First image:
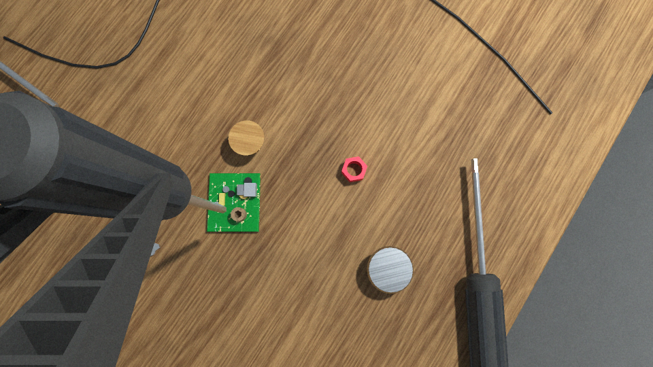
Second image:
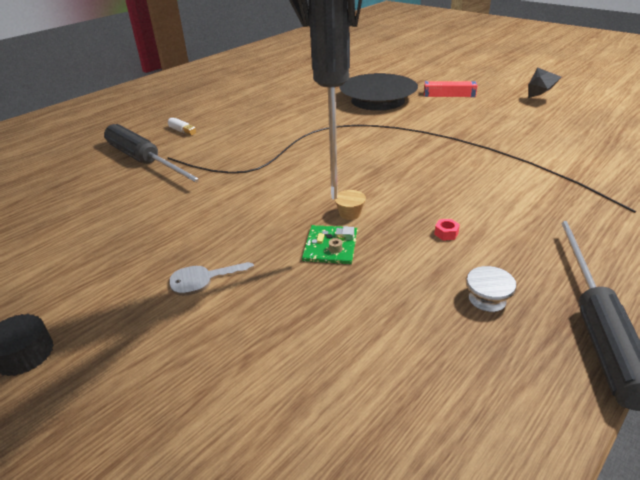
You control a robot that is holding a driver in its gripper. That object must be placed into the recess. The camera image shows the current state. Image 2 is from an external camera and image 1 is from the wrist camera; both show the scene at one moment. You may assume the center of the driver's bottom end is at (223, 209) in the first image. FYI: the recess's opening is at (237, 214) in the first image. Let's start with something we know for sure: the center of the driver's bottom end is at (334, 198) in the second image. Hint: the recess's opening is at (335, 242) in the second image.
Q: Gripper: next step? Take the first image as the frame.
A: It's lined up and straight, so push it straight in.
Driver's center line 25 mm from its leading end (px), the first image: (210, 205)
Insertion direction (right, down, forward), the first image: [0.00, 0.15, 0.99]
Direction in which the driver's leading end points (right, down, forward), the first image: [0.00, 0.15, 0.99]
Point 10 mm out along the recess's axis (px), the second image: (335, 230)
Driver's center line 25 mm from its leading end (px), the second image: (333, 165)
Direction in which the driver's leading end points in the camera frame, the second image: [0.04, 0.81, 0.59]
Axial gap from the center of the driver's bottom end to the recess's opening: 37.1 mm
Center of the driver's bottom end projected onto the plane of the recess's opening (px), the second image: (335, 242)
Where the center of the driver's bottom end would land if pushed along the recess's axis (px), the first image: (237, 213)
